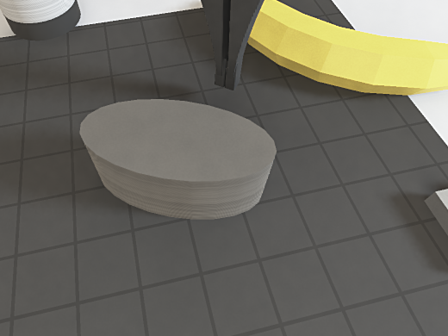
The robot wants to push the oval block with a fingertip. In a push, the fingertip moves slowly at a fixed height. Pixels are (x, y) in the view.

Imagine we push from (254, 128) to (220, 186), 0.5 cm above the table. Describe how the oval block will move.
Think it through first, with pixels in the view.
In the view, it goes mostly down.
The center of mass is at (177, 160). Projected to the push's height, it's at (178, 175).
The push's line passes right of the center of mass.
Pushing down, right of the center of mass, turns it clockwise.
Answer: It slides, and turns clockwise by about 25° (seen from above).
